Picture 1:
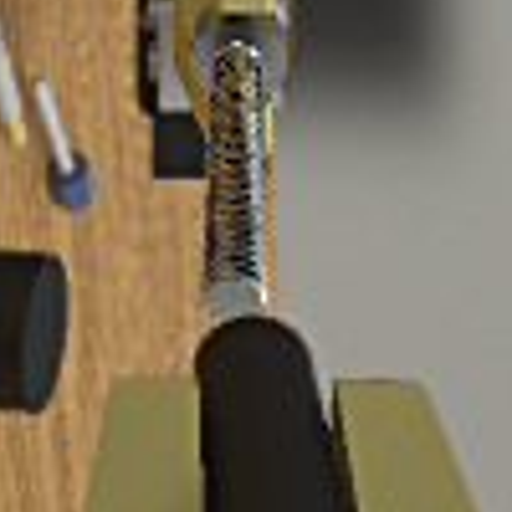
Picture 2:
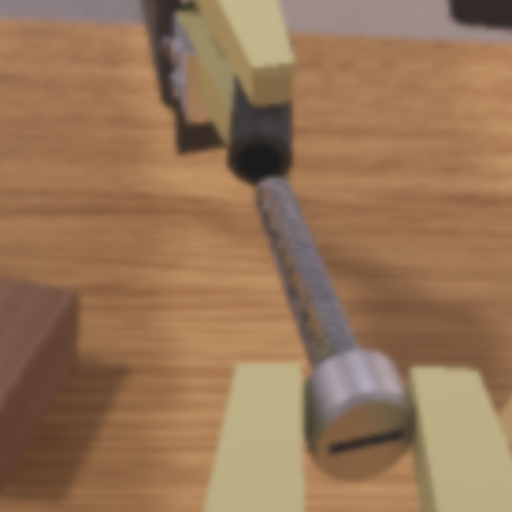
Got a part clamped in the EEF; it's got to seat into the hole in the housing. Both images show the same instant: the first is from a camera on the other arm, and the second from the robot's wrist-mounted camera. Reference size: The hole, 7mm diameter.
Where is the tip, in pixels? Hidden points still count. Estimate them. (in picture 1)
(233, 302)
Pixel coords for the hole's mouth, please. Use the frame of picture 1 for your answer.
(251, 367)
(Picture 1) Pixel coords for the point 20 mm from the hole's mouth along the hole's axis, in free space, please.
(232, 236)
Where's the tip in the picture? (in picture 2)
(273, 194)
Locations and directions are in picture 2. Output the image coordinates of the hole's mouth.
(259, 161)
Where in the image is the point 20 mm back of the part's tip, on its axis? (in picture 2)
(311, 295)
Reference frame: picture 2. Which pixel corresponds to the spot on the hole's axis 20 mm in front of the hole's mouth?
(254, 266)
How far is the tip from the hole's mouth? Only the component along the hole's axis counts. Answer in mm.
5.7 mm
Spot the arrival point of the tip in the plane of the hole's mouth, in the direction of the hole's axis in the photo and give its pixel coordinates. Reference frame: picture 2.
(274, 167)
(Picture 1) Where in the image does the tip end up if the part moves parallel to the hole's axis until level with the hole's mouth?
(239, 344)
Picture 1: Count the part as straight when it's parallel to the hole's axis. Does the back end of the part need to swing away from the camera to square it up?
Yes
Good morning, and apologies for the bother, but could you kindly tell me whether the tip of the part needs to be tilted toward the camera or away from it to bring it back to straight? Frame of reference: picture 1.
Toward
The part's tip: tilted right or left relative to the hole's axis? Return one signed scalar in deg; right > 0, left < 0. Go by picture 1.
-7.3
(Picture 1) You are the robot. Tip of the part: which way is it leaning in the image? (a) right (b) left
b
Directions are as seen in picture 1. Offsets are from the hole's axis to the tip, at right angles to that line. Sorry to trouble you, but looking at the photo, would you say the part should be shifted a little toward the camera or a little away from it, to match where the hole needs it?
away
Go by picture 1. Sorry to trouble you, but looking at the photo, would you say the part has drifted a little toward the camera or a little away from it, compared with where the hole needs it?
toward
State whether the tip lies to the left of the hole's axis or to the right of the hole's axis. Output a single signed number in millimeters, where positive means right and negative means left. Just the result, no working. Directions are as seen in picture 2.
2.2
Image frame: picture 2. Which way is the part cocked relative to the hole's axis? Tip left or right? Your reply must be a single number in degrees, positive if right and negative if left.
-14.2
